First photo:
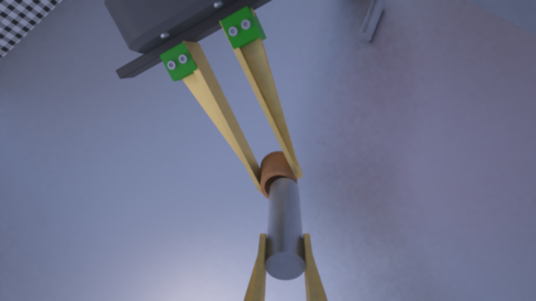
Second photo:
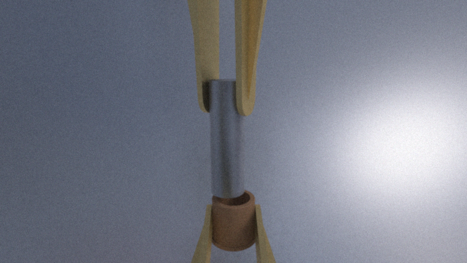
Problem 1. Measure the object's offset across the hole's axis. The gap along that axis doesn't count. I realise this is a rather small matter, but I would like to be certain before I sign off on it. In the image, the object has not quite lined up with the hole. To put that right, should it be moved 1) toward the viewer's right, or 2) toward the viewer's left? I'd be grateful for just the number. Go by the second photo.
1

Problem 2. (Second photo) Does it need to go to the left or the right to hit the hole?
right

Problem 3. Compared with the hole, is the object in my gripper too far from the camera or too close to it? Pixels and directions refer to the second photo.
It's too far from the camera.
